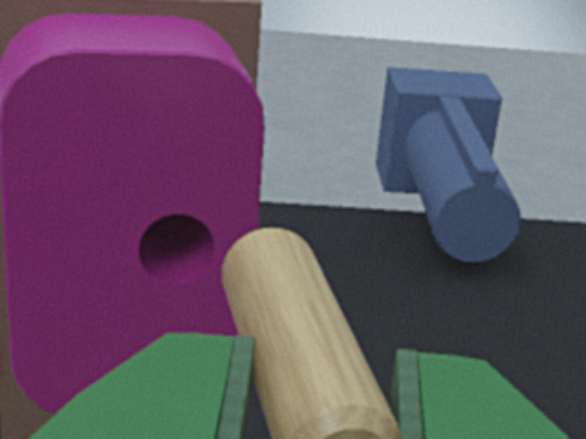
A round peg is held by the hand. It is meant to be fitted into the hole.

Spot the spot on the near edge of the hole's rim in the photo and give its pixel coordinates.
(163, 216)
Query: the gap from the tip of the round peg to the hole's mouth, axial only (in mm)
33
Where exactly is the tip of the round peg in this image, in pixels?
(266, 266)
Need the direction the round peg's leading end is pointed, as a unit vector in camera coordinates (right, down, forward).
[-0.20, -0.51, 0.84]
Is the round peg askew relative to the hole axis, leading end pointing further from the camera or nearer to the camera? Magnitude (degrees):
1° further
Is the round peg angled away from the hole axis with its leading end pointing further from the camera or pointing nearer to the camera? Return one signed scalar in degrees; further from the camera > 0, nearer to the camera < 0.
1
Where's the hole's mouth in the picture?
(176, 249)
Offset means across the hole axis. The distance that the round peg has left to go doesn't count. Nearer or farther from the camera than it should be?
nearer
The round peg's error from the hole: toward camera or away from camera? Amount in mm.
Toward camera, 10 mm.
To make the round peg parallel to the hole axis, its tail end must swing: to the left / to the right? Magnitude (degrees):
1° right
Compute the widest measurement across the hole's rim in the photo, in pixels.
77
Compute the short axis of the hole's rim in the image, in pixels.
69
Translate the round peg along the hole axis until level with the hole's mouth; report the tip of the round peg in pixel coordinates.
(219, 164)
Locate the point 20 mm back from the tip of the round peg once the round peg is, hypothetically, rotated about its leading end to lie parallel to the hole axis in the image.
(306, 351)
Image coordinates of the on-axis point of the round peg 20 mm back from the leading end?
(300, 350)
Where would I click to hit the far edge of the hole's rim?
(189, 281)
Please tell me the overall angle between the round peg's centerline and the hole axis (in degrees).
2
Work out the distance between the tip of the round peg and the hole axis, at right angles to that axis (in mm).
14
